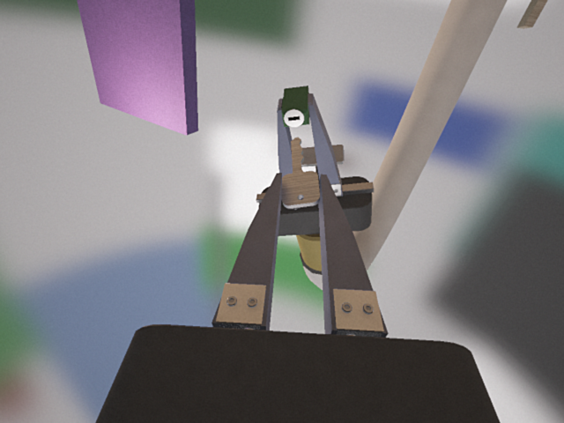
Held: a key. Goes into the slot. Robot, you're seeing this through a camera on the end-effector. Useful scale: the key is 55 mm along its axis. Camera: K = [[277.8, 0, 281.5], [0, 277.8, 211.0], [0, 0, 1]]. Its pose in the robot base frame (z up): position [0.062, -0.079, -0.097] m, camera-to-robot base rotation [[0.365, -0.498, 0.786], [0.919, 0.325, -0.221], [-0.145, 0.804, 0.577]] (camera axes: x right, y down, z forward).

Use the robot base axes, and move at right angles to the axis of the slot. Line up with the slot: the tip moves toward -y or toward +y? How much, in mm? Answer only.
2.9 mm -y
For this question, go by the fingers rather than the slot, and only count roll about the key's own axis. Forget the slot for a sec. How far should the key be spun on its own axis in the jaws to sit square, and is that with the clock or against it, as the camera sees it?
12 degrees with the clock
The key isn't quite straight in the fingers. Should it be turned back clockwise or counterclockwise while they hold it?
It should be turned back clockwise, 12 degrees.
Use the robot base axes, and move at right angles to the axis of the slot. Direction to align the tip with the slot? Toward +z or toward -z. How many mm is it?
3.6 mm -z
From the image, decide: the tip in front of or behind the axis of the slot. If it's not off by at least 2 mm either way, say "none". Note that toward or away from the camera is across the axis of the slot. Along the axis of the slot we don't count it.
Behind
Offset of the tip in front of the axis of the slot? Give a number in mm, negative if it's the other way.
-4.1
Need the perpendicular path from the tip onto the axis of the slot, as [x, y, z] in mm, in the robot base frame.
[-2.2, -2.9, -3.6]
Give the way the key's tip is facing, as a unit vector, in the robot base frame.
[0.80, -0.42, -0.43]
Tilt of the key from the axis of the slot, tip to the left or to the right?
Left
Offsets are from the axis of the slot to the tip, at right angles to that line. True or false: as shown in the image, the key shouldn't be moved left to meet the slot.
False
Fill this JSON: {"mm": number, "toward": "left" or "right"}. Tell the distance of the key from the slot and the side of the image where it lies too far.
{"mm": 3.0, "toward": "right"}
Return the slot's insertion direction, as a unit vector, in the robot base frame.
[0.90, -0.33, -0.29]
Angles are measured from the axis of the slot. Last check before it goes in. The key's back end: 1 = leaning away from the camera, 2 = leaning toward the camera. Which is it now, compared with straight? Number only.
1
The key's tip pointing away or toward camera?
toward
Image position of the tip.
(296,138)
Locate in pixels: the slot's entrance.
(294,118)
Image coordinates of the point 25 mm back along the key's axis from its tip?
(298,166)
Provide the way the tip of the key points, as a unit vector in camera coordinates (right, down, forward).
[-0.03, -0.88, 0.47]
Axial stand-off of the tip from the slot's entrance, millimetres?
17.9 mm
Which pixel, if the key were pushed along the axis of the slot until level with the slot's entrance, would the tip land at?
(297,123)
